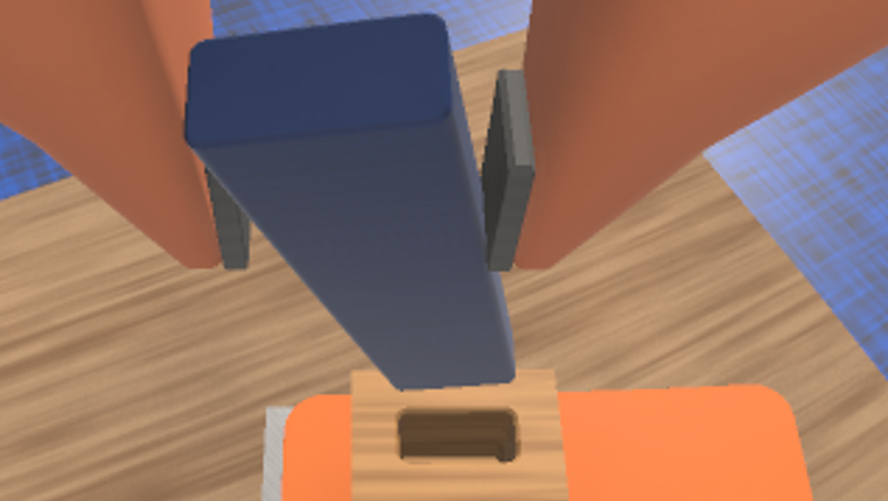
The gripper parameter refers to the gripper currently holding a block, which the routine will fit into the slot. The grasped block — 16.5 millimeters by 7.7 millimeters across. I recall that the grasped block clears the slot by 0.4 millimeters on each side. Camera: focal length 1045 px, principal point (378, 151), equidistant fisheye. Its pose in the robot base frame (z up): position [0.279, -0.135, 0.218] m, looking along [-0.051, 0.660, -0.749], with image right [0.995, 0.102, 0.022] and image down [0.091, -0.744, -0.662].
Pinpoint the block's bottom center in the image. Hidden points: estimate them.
(453, 359)
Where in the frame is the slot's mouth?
(457, 435)
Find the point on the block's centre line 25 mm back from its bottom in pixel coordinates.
(430, 314)
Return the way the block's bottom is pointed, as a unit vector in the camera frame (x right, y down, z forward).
[0.17, 0.39, 0.90]
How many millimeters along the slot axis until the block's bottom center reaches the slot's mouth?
16.9 mm
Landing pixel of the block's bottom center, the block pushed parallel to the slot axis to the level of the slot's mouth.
(443, 416)
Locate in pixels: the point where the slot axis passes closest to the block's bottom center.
(468, 380)
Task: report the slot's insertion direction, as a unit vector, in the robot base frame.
[0.00, 0.00, -1.00]
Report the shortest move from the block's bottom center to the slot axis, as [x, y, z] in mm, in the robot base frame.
[2.3, -3.0, 0.0]
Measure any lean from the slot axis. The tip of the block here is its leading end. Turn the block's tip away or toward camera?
toward
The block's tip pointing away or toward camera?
away
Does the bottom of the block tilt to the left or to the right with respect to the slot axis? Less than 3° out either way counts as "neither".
Right
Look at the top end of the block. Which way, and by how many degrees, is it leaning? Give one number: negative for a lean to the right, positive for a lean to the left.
+7°
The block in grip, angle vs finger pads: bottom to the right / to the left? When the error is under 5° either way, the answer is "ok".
Right
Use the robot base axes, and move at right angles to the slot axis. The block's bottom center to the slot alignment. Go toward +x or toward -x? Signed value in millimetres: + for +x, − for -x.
2.3
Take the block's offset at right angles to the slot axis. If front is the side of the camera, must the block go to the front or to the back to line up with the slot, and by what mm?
To the front, 2.7 mm.
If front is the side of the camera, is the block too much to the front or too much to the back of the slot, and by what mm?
Too much to the back, 2.7 mm.
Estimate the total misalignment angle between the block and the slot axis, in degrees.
21
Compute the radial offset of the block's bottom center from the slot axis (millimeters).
3.7
